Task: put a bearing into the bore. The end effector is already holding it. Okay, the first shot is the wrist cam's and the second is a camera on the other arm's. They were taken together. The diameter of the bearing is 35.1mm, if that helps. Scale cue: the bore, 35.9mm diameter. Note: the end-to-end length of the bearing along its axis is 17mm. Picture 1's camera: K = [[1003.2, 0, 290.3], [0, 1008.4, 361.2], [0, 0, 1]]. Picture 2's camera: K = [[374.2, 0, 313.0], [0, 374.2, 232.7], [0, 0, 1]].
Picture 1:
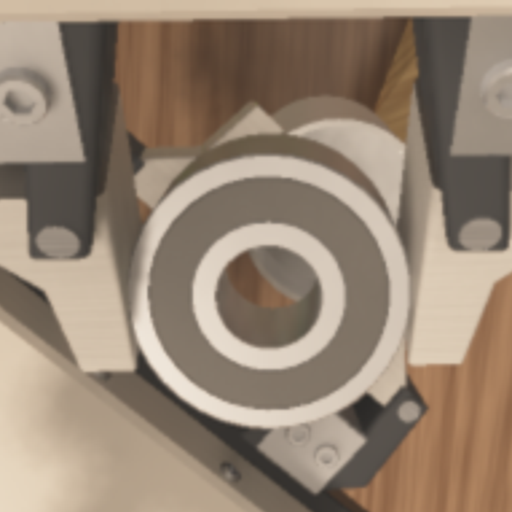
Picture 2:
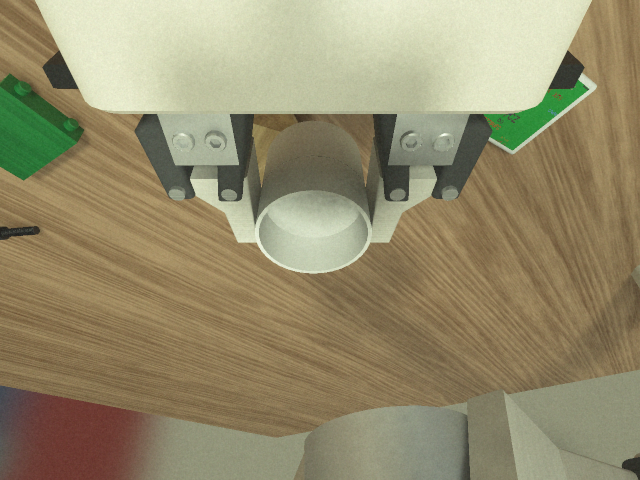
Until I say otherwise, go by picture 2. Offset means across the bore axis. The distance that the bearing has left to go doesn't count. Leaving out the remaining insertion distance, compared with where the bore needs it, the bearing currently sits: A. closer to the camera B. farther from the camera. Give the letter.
A

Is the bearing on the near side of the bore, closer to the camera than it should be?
Yes

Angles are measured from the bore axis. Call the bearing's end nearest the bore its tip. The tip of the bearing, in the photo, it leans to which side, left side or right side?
left

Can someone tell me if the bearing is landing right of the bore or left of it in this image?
It's landing right of it.
